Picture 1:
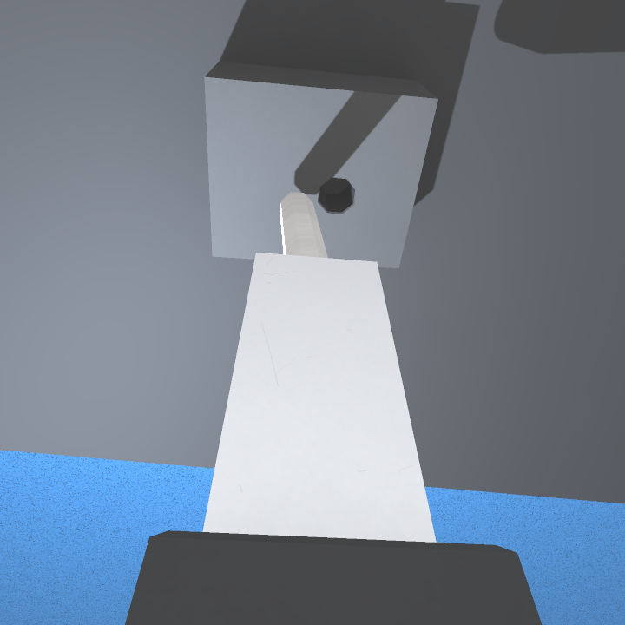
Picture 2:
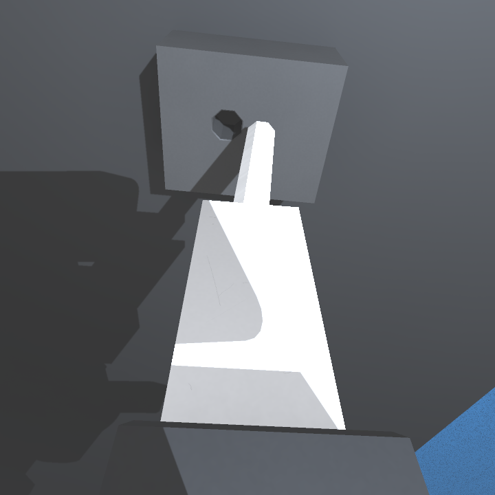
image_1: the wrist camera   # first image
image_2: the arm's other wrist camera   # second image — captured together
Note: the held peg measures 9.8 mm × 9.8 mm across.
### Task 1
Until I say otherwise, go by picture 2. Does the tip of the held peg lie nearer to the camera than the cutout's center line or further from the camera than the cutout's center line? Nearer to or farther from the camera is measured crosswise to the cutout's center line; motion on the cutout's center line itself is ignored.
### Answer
nearer
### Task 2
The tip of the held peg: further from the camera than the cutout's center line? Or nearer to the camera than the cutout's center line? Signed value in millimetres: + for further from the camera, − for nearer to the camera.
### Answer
-1.6
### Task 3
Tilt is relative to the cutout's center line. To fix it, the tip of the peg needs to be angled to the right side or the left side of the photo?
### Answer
It needs to be angled to the left side.
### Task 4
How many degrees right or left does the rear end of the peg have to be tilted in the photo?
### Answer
3° right.
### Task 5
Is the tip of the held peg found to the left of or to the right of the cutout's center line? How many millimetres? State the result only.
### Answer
right, 13.0 mm
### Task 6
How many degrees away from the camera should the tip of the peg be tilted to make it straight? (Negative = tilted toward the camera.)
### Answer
4°
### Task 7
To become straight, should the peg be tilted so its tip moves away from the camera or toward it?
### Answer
It should be tilted so its tip moves away from the camera.
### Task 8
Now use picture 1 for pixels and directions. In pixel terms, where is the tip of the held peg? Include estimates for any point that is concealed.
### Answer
[296, 207]
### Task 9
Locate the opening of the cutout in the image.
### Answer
[337, 195]
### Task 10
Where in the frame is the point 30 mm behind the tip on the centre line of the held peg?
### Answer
[303, 247]
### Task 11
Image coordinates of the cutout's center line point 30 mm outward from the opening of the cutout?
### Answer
[345, 238]
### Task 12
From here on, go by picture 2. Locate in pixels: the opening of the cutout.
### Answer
[227, 125]
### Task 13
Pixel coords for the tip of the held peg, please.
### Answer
[261, 133]
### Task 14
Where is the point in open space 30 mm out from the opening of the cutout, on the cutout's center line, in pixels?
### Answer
[220, 161]
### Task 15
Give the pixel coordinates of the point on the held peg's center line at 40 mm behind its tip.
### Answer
[252, 197]
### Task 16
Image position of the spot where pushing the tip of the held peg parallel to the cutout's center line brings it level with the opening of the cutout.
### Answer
[261, 125]
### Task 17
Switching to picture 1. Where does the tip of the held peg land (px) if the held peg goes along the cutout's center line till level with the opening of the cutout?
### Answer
[296, 197]
